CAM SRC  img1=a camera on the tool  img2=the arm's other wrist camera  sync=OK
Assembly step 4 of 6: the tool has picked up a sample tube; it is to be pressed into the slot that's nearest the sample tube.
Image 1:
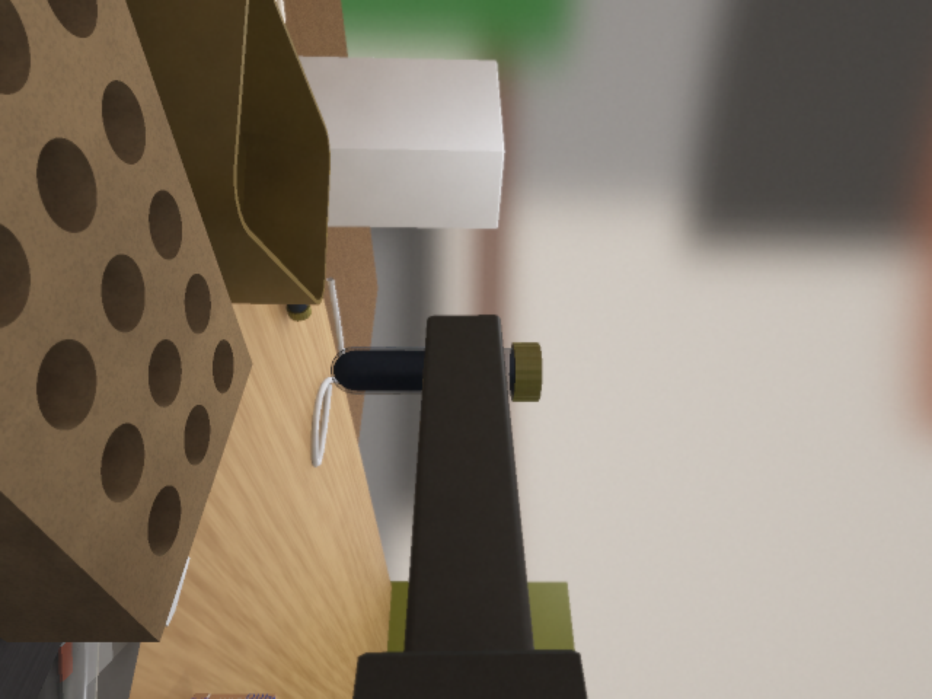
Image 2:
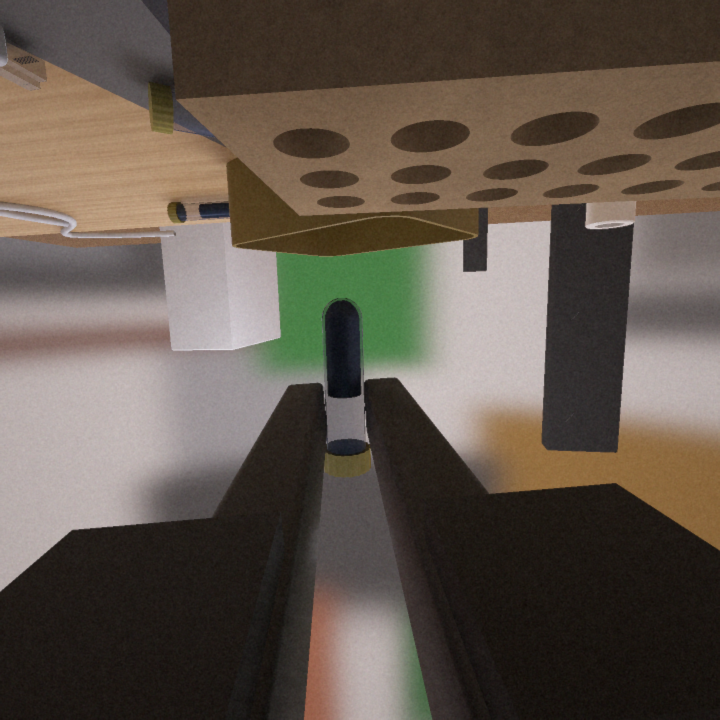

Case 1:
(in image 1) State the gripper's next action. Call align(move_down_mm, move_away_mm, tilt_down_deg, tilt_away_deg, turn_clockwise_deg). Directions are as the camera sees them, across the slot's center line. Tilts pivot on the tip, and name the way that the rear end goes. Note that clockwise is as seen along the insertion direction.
align(-0.7, -0.5, 0, 0, 0)
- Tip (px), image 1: [331, 370]
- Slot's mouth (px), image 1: [223, 366]
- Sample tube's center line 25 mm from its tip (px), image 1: [414, 370]
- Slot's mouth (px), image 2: [340, 202]
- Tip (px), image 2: [341, 297]
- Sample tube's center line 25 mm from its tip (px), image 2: [343, 368]
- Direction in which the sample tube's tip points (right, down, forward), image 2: [-0.03, -0.99, -0.15]
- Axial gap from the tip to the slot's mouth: 32 mm
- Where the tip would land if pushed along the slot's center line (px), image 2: [338, 202]
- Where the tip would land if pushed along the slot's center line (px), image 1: [224, 368]

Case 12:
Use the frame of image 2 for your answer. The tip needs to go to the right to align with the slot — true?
Yes

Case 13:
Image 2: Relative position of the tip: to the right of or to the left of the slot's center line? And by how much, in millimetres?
1 mm left

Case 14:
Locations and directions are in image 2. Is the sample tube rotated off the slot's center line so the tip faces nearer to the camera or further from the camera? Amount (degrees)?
0°

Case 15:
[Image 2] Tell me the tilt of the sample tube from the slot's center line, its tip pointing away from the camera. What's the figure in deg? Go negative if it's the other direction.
0
